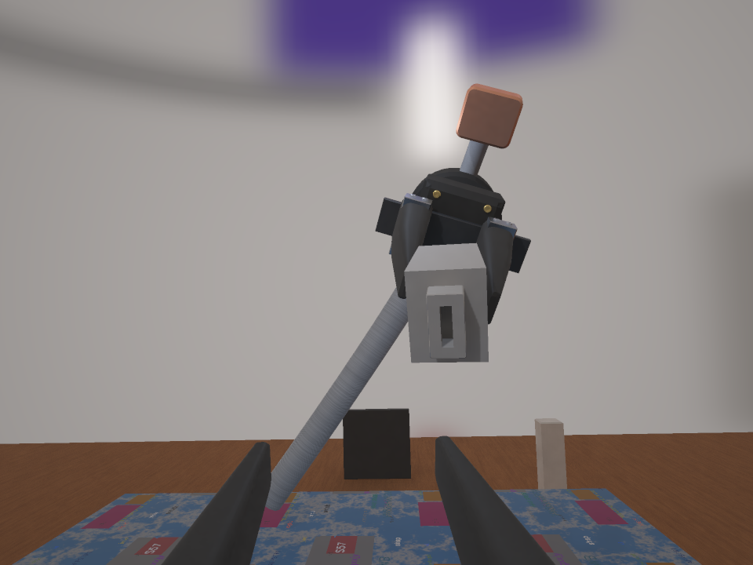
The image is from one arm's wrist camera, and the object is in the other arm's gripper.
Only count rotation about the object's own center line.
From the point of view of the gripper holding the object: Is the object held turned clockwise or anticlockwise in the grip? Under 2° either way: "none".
Clockwise
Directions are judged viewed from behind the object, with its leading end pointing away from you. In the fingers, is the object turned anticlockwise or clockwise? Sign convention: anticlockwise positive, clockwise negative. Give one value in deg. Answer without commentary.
-20
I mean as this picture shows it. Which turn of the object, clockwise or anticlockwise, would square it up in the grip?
Clockwise
